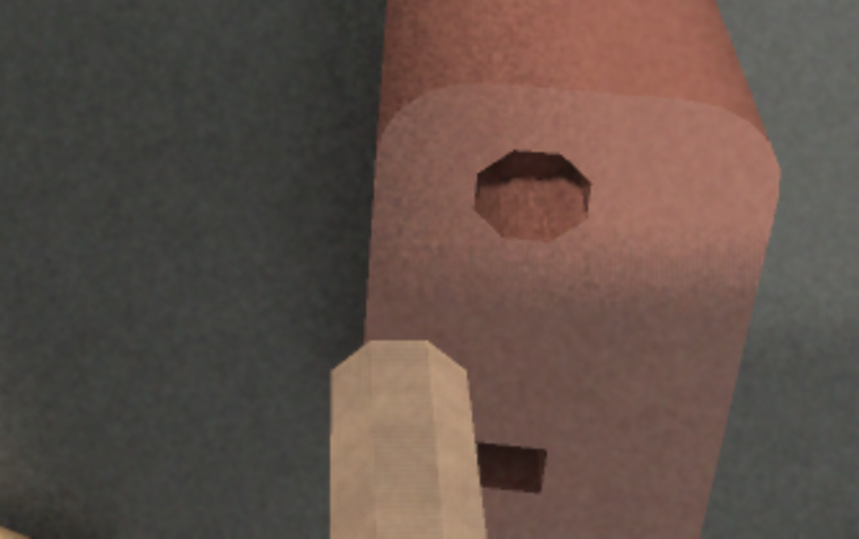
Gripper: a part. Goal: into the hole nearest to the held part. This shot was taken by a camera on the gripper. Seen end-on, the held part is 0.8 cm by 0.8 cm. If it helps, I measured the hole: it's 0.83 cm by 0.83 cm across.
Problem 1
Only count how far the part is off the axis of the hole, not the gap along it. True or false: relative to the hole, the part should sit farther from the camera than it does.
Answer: True
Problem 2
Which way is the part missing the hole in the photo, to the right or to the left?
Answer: It's missing it to the left.
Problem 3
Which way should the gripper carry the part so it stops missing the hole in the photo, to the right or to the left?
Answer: It should carry it to the right.
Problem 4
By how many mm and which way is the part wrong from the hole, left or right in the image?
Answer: 9 mm left
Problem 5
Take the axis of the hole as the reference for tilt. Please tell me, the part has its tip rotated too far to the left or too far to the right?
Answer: Too far to the left.
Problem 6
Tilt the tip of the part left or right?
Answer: Right
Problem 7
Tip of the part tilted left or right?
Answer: Left
